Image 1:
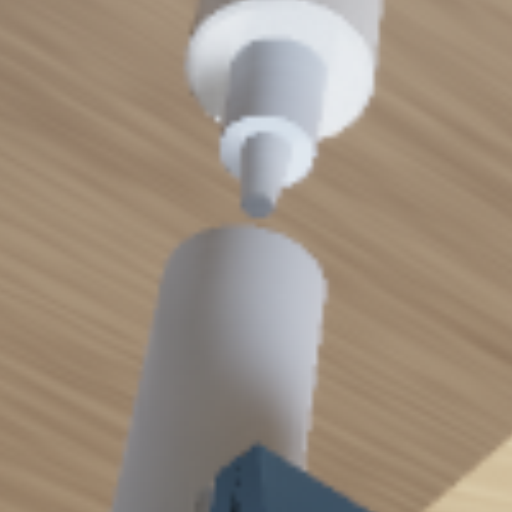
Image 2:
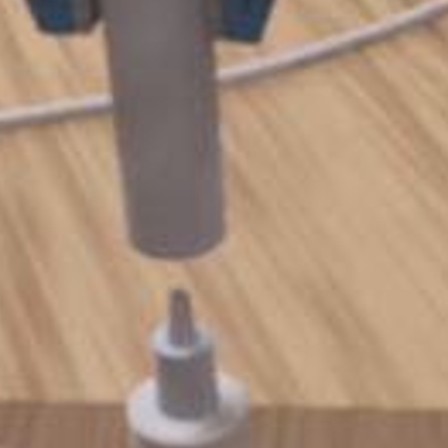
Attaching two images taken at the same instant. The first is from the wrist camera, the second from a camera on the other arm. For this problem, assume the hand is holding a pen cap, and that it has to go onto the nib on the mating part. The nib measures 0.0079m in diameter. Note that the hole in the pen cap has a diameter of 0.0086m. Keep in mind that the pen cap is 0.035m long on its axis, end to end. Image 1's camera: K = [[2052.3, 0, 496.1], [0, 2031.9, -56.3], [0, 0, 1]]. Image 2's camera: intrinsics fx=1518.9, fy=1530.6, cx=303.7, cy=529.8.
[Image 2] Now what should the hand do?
It's lined up and straight, so guide it straight on.
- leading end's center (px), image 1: (244, 282)
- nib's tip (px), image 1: (257, 206)
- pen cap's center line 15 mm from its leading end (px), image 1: (216, 446)
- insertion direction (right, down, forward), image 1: [0.01, -0.56, 0.83]
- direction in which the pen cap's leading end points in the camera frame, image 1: [0.01, -0.56, 0.83]
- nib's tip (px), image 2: (178, 294)
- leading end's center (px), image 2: (176, 235)
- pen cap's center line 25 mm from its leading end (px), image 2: (158, 17)
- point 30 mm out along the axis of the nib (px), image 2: (157, 43)
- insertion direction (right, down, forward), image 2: [0.02, 0.74, 0.67]
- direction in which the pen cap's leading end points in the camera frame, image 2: [0.02, 0.74, 0.67]
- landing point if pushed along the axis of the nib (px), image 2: (181, 293)
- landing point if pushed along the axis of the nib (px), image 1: (256, 209)
